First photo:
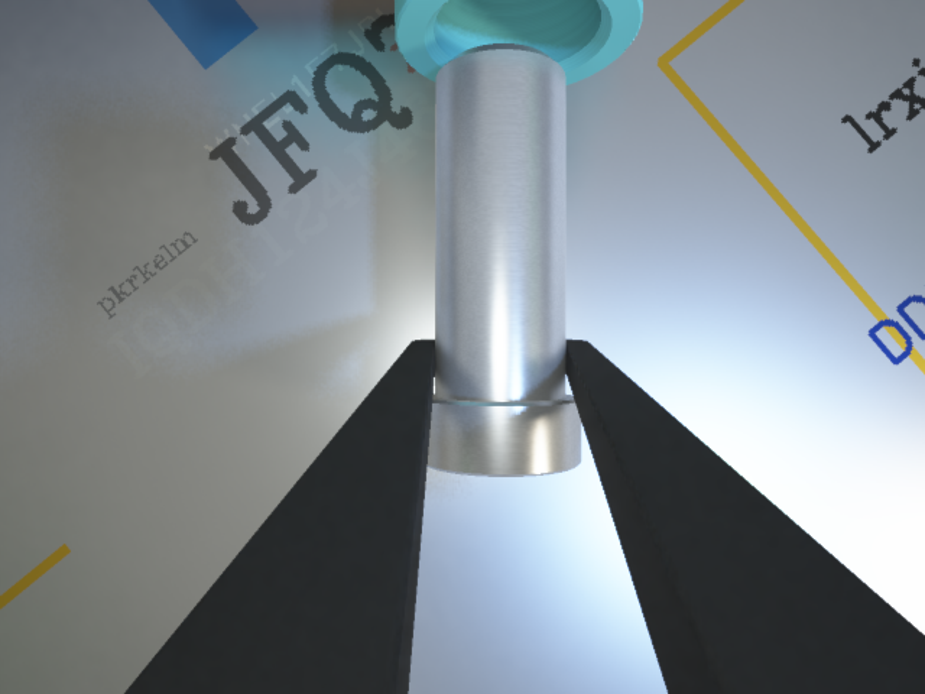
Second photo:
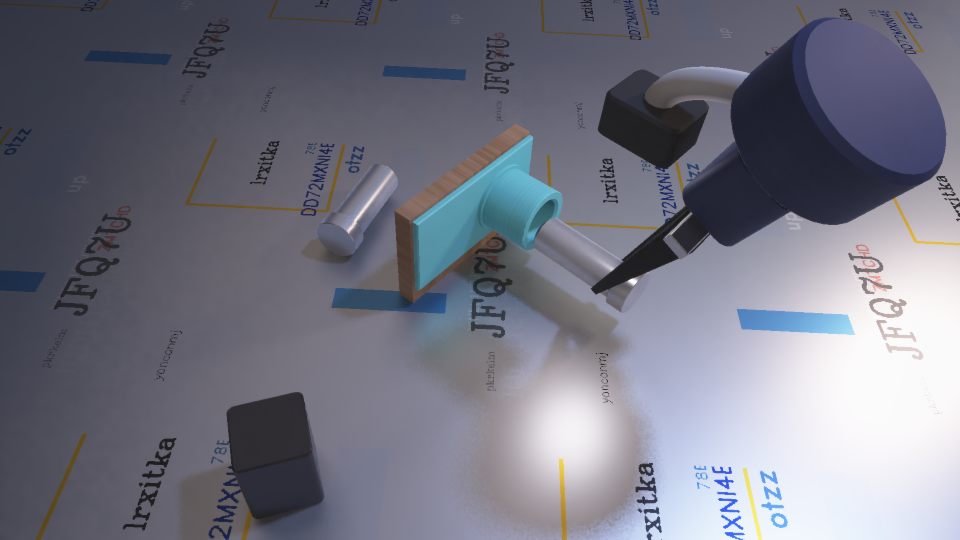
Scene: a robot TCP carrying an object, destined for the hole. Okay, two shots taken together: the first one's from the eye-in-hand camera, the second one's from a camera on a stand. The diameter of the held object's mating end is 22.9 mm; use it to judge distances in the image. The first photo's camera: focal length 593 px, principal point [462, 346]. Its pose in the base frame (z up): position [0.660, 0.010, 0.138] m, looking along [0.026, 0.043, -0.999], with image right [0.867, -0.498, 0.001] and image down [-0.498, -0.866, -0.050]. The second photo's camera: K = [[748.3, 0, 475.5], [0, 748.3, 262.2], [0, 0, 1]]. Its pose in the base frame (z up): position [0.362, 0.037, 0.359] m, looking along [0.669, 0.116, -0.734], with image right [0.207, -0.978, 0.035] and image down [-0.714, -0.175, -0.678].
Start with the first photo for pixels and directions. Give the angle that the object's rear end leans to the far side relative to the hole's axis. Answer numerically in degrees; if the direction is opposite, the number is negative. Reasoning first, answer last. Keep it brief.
If it were straight, the object would be seen about 62° from end-on
It's seen about 64° from end-on
Its rear end leans 64 - 62 = 2° to the far side, so its tip points to the near side
So: 2

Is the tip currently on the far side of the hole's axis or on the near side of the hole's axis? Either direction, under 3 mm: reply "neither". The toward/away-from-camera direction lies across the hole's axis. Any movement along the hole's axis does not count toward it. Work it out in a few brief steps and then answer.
The first photo: tip at [500, 71], hole at [516, 39]
The second photo: tip at [543, 231], hole at [543, 221]
Let g be the gap along the axis, d the offset away from the first photo's camera, and s the offset to the right in the first photo
s ≈ -3.0 mm
In the first photo it looks 4.8 mm out along the axis: 0.87 g + 0.5 d + 0.01 s = 4.8
In the second photo it looks 5.3 mm across the axis (down is positive): 0.59 d - 0.8 s = 5.3
Solving: g = 2.7 mm, d = 4.9 mm
So: far side

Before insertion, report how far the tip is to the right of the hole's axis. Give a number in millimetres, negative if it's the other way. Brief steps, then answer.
Tip at [500, 71], hole at [516, 39]
Gap along the axis ≈ 2.8 mm
Pushed straight in, it lands at [499, 55]
Its miss has a component of 17.7 px left
Scale that way ≈ 5.8 px/mm
Offset = 17.7 / 5.8 = 3.1 mm
So: -3.1

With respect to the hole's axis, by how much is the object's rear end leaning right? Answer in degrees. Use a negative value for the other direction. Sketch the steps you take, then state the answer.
Tip at [500, 71]
50 mm back along its center line: [500, 353]
If it were straight, that would be at [508, 352]
The difference has a component of 8.9 px left
At about 5.73 px/mm, that's 8.9 / 5.73 = 1.6 mm
Its rear end leans asin(1.6 / 50) = 2° that way, so its tip points right
So: -2
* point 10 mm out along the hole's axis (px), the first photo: [518, 97]
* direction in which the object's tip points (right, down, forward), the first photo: [0.00, -1.00, 0.01]
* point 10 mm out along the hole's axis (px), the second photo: [556, 229]
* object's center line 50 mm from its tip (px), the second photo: [609, 275]
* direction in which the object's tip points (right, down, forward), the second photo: [-0.74, -0.53, 0.40]
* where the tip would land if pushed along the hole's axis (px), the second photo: [539, 229]

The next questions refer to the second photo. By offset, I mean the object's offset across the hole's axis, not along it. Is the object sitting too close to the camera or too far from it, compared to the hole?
Too far

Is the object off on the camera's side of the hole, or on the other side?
the other side
